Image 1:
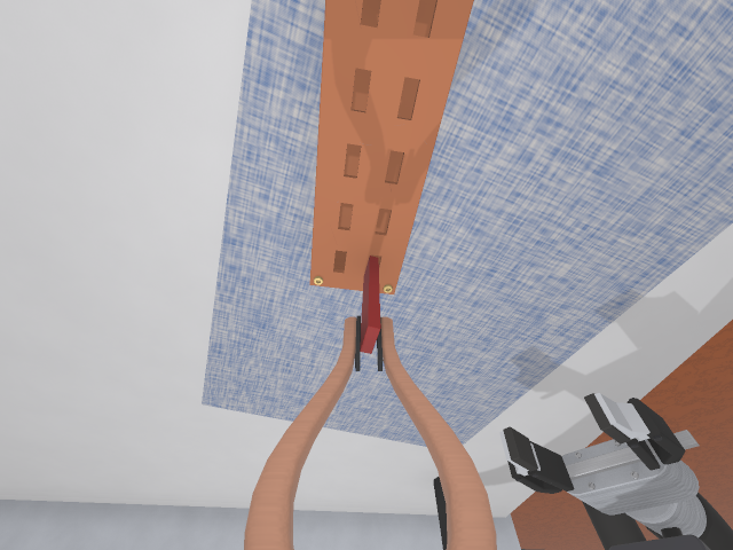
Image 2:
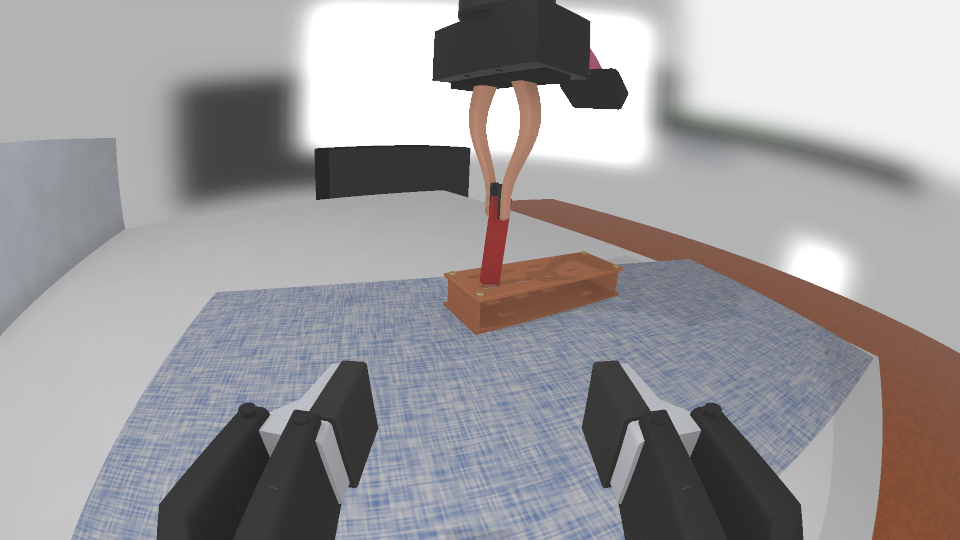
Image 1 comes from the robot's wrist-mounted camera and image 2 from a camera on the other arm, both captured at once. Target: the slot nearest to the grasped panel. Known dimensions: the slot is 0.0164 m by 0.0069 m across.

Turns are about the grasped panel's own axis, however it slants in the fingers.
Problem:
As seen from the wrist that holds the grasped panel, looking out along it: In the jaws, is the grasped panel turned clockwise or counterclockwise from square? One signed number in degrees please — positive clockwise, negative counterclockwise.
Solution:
14
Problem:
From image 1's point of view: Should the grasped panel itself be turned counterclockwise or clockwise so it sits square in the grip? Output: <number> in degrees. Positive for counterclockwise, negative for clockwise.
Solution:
14
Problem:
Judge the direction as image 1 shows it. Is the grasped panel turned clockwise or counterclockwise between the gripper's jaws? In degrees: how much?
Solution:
clockwise, 14°
